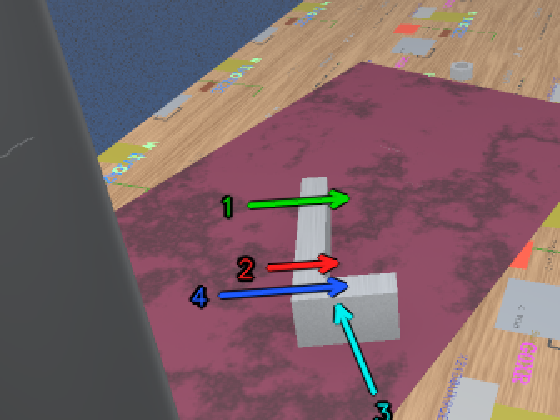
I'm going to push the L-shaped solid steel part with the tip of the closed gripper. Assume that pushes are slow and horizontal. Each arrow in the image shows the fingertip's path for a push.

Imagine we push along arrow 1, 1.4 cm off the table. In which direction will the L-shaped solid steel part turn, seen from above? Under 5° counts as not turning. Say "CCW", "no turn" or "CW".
CW
